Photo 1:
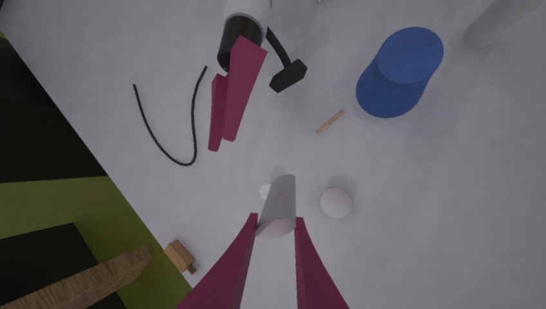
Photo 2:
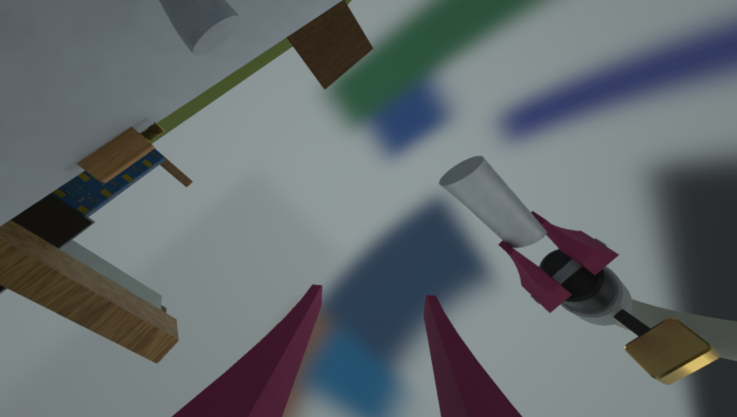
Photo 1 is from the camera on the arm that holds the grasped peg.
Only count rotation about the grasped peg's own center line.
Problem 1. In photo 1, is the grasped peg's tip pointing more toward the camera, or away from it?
away
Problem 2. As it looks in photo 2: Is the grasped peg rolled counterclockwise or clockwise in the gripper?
clockwise
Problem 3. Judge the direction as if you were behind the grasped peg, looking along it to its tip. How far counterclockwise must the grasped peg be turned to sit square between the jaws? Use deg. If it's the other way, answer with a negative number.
-25
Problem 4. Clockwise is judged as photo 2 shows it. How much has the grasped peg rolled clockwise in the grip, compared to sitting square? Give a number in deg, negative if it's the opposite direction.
+25
